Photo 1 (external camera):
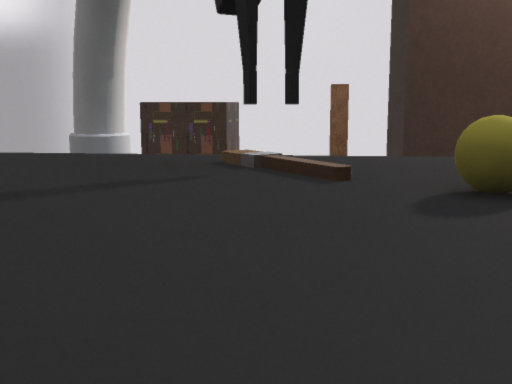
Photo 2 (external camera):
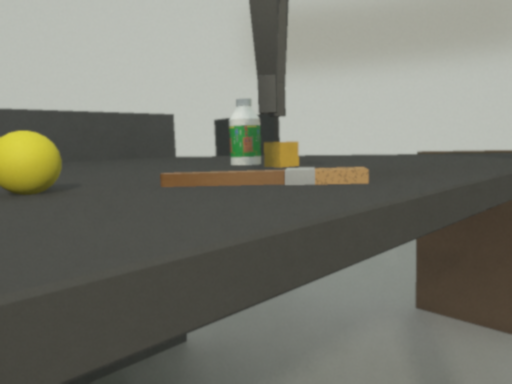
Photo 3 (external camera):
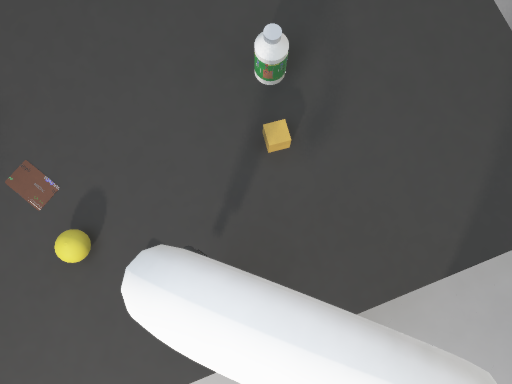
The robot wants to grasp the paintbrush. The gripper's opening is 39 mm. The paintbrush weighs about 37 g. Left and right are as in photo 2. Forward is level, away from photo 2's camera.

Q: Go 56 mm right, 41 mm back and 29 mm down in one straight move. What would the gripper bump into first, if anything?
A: Nothing
